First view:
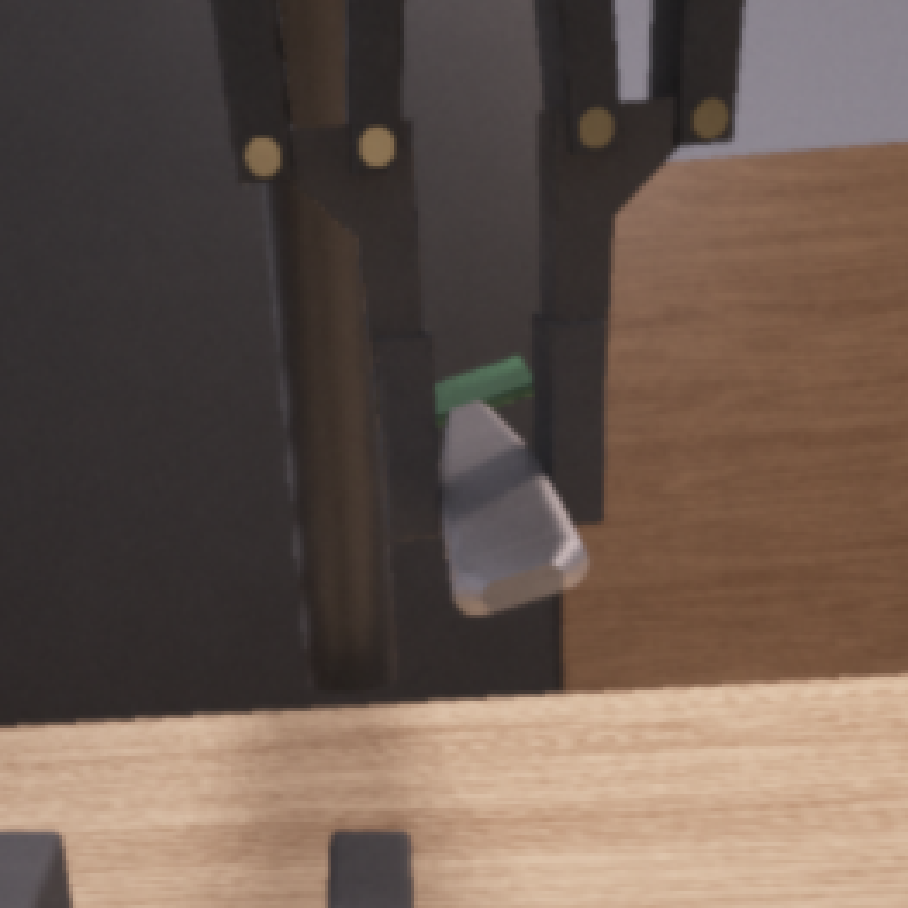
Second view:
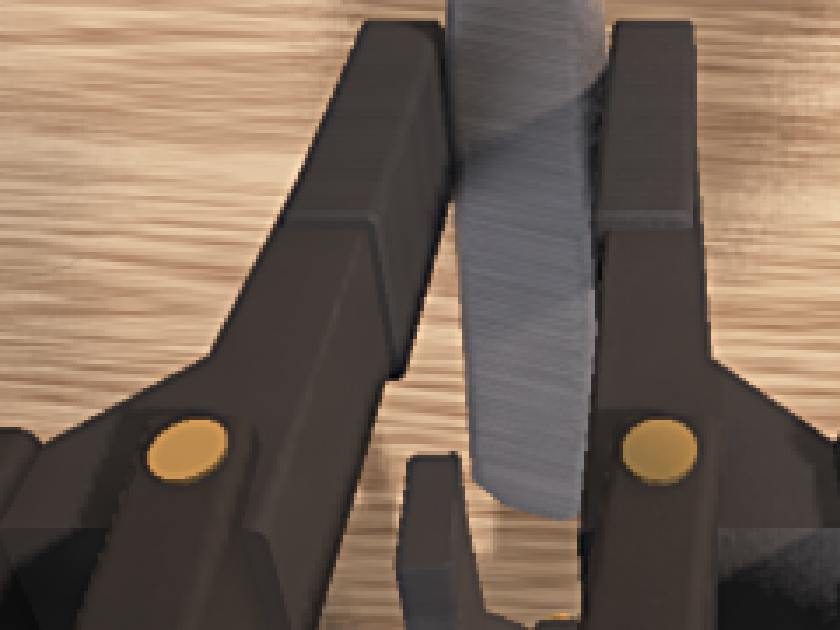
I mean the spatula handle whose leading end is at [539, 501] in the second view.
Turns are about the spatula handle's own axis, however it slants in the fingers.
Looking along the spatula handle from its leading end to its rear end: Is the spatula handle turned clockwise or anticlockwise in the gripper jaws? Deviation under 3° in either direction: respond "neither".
anticlockwise
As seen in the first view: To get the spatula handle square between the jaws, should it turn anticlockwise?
no
